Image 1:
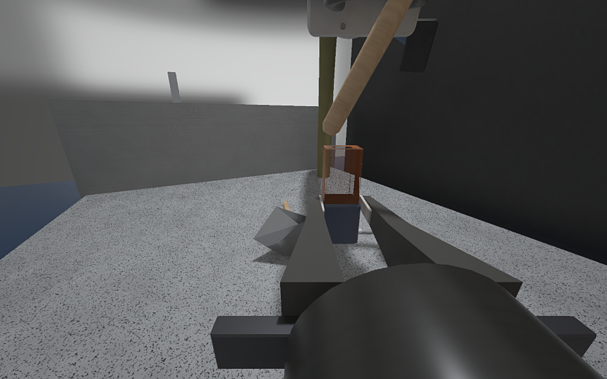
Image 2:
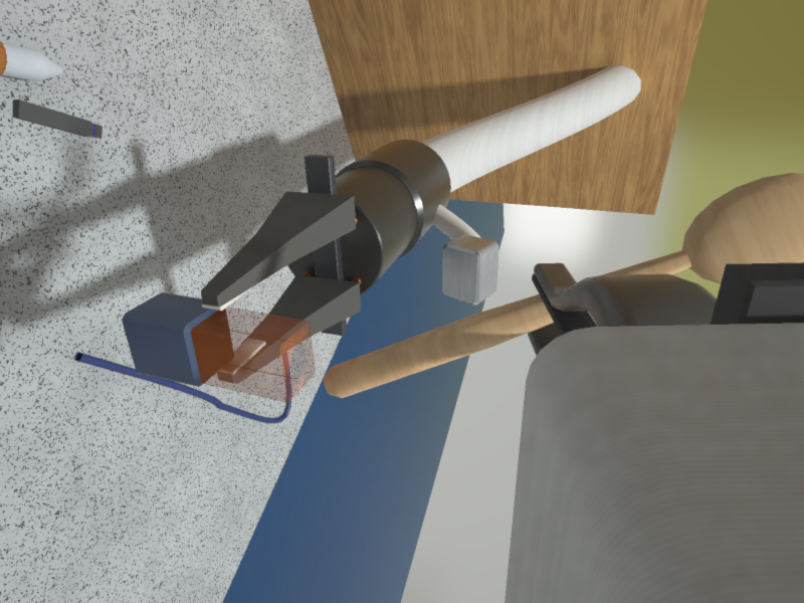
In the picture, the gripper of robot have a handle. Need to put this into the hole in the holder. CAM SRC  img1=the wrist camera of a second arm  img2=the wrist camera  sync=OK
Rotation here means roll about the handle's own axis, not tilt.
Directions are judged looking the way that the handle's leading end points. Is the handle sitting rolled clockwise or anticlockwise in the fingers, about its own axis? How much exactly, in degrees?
20° clockwise
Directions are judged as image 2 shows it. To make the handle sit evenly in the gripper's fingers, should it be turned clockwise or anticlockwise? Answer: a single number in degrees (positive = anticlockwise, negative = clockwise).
20
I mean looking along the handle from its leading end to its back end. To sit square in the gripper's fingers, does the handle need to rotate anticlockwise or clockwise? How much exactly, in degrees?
20° clockwise
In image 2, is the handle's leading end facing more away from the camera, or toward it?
away
